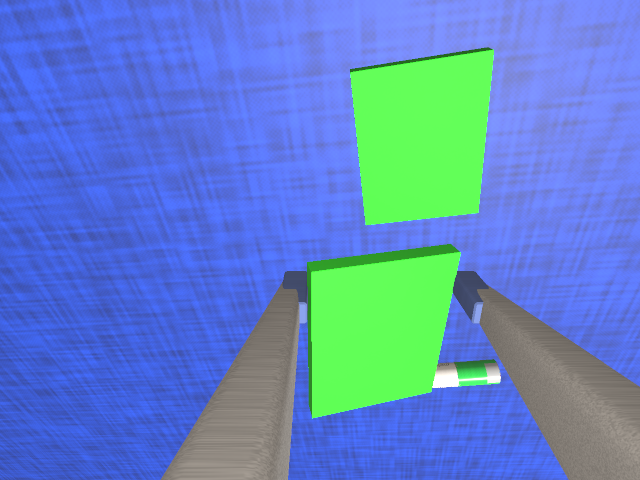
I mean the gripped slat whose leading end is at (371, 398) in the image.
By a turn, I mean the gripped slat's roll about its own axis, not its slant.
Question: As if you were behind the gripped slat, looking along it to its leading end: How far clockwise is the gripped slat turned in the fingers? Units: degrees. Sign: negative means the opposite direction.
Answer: -14.2

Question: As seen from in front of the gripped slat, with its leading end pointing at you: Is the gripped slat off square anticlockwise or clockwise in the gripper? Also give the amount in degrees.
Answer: clockwise, 14.2 degrees

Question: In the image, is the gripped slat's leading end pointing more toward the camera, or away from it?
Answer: away

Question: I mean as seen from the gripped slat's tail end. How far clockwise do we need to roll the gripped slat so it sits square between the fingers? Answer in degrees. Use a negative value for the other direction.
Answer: 14.2

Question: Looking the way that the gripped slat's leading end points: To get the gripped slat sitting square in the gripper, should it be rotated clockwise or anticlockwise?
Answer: clockwise
